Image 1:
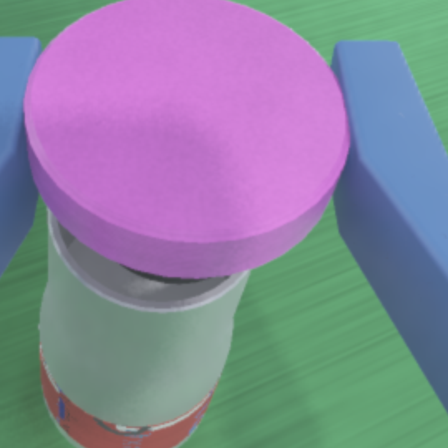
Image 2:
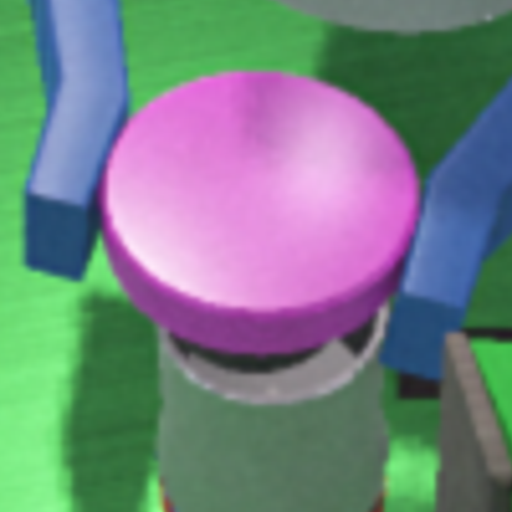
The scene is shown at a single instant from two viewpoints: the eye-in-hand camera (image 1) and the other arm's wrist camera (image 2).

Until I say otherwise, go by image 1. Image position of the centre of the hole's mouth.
(156, 207)
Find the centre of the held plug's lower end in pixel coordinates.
(173, 206)
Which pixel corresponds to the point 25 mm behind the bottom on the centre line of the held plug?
(186, 108)
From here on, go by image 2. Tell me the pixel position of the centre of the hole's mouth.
(271, 304)
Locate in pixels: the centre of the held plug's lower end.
(253, 298)
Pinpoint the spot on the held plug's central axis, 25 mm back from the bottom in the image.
(258, 198)
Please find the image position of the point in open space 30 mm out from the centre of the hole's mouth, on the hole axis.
(270, 181)
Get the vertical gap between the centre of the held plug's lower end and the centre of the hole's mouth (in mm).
1 mm
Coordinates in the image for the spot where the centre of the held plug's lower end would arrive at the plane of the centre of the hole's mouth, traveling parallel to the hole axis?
(253, 301)
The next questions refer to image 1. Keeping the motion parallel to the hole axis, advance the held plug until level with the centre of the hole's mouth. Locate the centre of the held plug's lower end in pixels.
(172, 208)
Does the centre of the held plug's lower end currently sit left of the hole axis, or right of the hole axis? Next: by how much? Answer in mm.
Right, 3 mm
